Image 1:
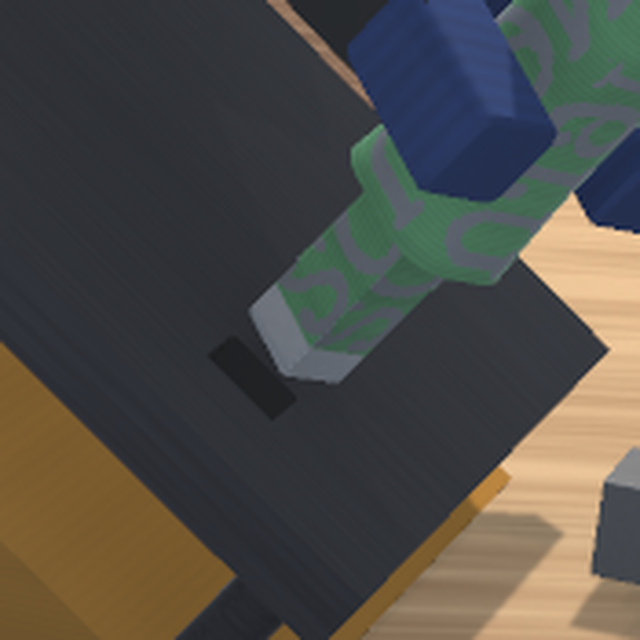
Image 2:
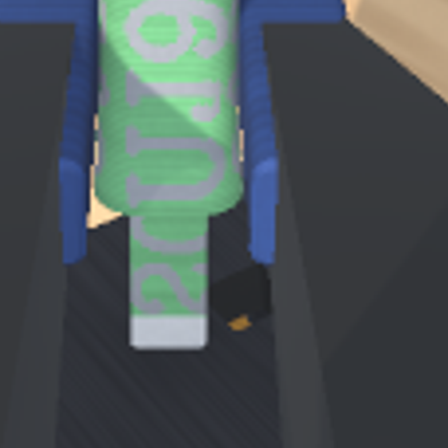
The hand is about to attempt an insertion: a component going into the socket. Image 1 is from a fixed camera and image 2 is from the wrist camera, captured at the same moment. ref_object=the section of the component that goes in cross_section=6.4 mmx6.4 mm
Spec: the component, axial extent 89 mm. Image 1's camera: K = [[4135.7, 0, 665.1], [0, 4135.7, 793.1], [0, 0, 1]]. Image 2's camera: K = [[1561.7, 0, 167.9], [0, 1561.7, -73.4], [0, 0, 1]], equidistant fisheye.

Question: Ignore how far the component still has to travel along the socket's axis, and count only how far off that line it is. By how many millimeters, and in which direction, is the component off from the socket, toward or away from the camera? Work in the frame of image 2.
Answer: 3.6 mm toward the camera

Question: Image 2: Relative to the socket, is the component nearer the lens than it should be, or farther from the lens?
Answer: Nearer

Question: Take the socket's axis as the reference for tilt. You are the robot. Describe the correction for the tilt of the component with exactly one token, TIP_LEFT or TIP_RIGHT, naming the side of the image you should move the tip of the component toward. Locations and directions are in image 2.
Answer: TIP_RIGHT

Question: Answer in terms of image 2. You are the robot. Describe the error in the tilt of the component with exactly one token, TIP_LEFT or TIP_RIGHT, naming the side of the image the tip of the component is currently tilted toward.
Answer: TIP_LEFT

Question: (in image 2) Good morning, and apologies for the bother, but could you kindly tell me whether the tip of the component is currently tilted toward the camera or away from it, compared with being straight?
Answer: Toward

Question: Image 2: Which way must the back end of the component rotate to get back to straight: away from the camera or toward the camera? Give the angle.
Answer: Toward the camera, 5°

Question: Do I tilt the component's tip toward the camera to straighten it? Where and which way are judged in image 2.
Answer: No.

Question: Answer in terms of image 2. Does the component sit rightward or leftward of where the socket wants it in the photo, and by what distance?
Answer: Leftward, 7.3 mm

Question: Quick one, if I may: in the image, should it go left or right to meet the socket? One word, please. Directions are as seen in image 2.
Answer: right

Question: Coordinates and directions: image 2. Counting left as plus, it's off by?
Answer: 7.3 mm

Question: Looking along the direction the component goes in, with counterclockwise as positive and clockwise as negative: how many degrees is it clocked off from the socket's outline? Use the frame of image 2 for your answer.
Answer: -30°
